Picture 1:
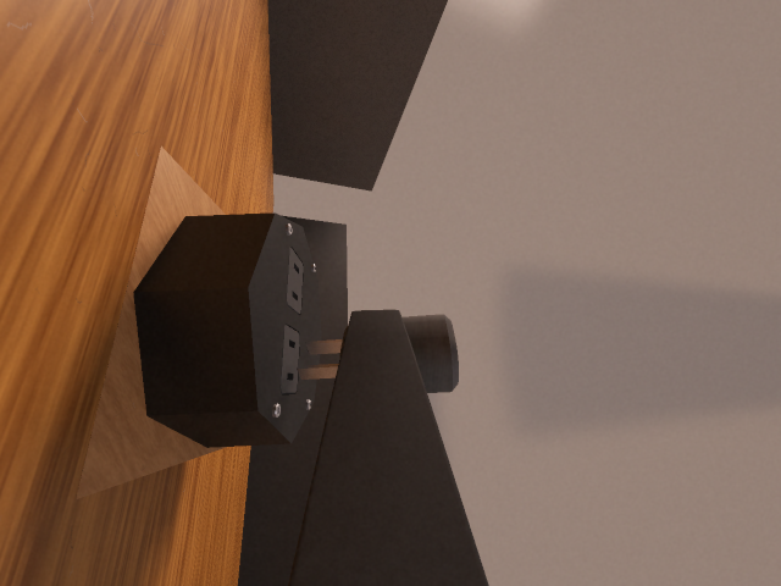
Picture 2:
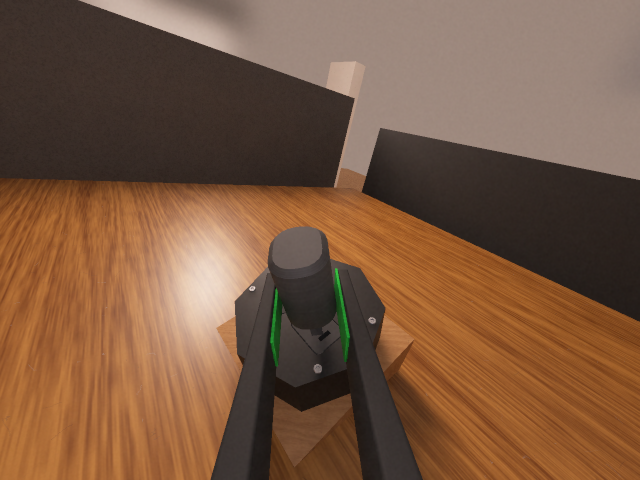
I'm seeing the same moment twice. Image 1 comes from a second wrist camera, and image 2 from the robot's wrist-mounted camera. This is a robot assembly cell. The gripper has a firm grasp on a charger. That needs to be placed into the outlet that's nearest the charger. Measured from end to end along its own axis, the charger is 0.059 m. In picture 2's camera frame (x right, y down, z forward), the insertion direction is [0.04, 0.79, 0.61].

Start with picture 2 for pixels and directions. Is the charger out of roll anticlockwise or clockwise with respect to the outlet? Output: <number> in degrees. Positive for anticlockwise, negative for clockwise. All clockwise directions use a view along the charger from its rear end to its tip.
-36
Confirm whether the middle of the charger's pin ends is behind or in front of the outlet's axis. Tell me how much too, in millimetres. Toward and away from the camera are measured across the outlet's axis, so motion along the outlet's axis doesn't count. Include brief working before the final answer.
Picture 2: tip at x=316, y=323, outlet at x=317, y=327
Picture 1: tip at x=303, y=360, outlet at x=291, y=360
Let g be the gap along the axis, d the offset away from picture 2's camera, and s the offset to the right in picture 2
s ≈ 0.1 mm
In picture 2 it looks 2.4 mm out along the axis: 0.54 g + 0.84 d = 2.4
In picture 1 it looks 4.5 mm out along the axis: 0.95 g + 0.2 d + 0.23 s = 4.5
Solving: g = 4.8 mm, d = -0.2 mm
So: in front, 0.2 mm
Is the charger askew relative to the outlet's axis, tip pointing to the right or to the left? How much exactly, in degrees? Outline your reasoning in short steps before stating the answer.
Tip at x=316, y=323
50 mm back along its center line: x=301, y=261
If it were straight, that would be at x=310, y=256
The difference has a component of 9.9 px to the left
At about 2.35 px/mm, that's 9.9 / 2.35 = 4.2 mm
Its rear end leans asin(4.2 / 50) = 5° that way, so its tip points to the right
So: right, 5°
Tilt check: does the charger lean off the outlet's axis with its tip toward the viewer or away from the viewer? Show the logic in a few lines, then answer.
If it were straight, the charger would be seen about 33° from end-on
It's seen about 31° from end-on
Its rear end leans 33 - 31 = 2° toward the viewer, so its tip points away from the viewer
So: away
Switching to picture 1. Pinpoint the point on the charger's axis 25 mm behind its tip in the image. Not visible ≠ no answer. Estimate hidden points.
x=364, y=356
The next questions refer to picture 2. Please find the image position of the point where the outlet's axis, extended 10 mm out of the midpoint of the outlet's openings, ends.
x=316, y=317
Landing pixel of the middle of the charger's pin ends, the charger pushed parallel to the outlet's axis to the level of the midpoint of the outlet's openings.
x=317, y=328
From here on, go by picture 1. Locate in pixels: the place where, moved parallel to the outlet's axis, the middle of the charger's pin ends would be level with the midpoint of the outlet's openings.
x=291, y=360
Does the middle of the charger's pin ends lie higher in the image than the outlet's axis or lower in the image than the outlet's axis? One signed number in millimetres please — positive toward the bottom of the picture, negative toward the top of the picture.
0.2
